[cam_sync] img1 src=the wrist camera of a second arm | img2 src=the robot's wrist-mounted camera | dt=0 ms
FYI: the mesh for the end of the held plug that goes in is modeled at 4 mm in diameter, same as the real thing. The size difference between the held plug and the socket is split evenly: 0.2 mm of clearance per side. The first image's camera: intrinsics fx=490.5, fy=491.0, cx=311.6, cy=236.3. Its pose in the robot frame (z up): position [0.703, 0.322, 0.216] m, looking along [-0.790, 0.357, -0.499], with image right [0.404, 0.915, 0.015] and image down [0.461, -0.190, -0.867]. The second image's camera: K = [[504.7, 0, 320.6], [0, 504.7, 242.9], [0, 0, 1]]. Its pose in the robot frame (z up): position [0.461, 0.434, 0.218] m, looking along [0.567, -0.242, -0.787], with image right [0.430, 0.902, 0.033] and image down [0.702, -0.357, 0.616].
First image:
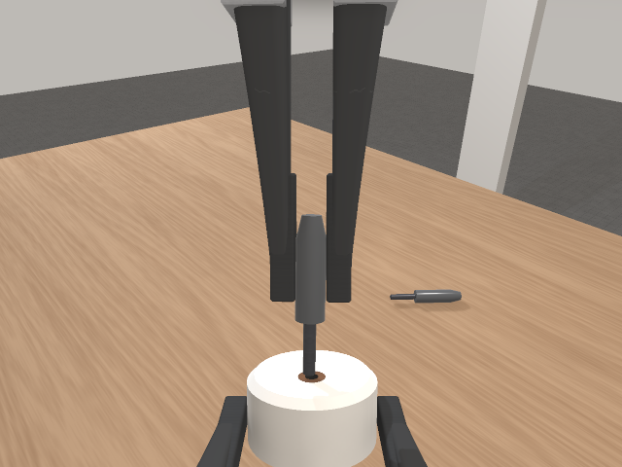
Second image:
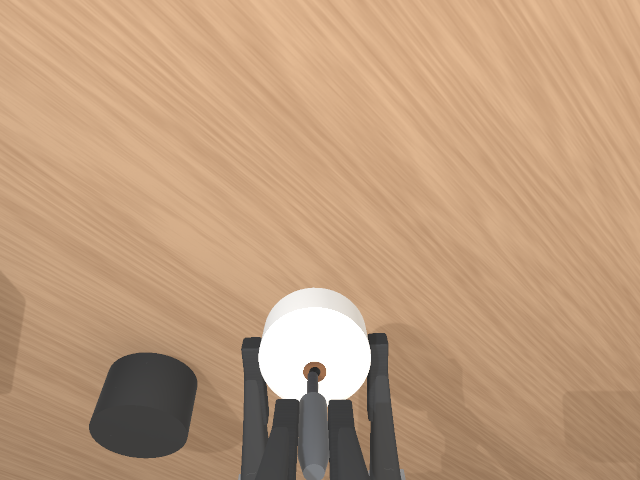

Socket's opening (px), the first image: (311, 376)

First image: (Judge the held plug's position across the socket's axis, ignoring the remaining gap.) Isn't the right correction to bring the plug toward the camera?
No

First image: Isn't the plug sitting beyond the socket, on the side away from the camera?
No
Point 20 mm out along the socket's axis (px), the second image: (314, 403)
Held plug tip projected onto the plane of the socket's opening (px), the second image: (312, 374)
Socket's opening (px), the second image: (314, 371)
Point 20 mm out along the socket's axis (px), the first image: (311, 315)

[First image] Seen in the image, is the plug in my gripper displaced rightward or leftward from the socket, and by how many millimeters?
Leftward, 0.8 mm
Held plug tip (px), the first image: (309, 374)
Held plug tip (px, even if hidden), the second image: (312, 375)

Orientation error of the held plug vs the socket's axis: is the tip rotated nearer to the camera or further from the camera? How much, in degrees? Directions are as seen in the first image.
0°
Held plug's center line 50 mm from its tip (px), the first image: (311, 216)
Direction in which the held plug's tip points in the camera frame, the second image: [-0.02, -0.28, 0.96]

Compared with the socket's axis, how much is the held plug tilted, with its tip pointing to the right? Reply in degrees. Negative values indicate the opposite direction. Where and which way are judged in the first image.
-1

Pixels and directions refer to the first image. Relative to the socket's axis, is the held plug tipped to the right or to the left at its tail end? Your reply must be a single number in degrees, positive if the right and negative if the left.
+1
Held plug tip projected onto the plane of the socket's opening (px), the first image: (309, 377)

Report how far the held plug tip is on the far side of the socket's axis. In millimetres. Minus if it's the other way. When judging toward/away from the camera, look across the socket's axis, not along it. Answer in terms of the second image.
+0.9

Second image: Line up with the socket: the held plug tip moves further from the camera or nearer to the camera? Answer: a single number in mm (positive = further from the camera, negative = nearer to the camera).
-0.9
